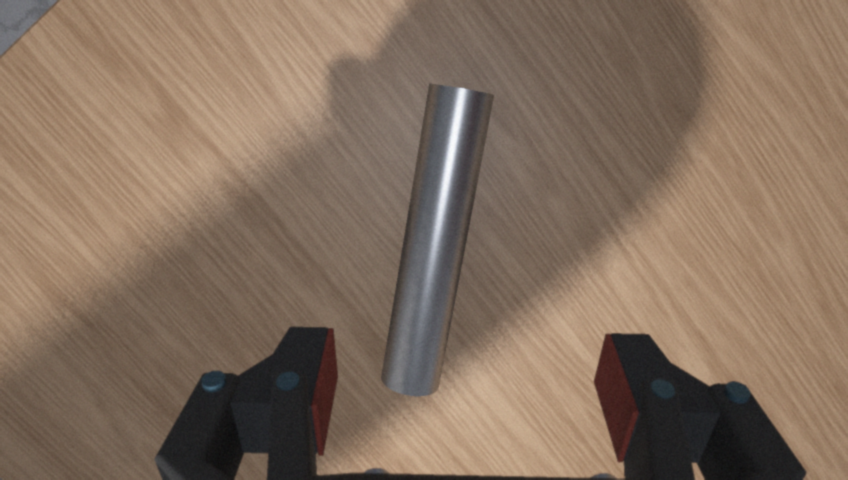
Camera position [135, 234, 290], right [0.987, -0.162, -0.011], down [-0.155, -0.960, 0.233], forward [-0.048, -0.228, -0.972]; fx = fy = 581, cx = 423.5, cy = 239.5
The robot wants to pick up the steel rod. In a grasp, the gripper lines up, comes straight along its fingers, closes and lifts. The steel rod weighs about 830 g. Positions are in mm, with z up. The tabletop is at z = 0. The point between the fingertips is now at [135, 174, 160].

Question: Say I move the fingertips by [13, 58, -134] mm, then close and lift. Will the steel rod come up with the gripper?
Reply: No
